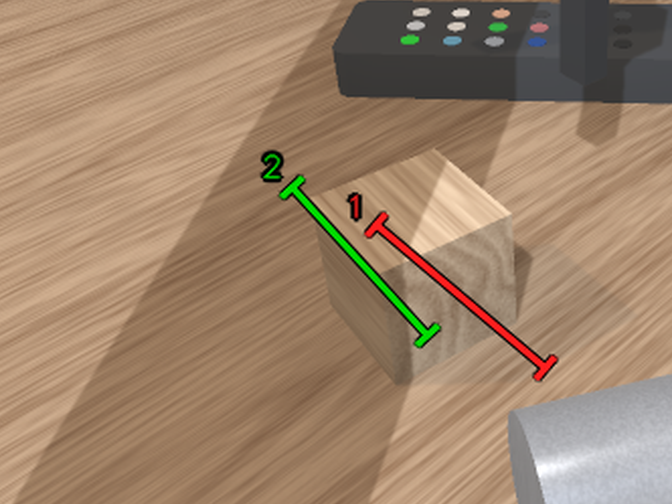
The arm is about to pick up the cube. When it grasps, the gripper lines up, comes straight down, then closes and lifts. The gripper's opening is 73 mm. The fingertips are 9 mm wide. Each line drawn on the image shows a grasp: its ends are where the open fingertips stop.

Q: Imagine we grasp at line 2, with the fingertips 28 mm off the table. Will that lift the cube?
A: Yes.
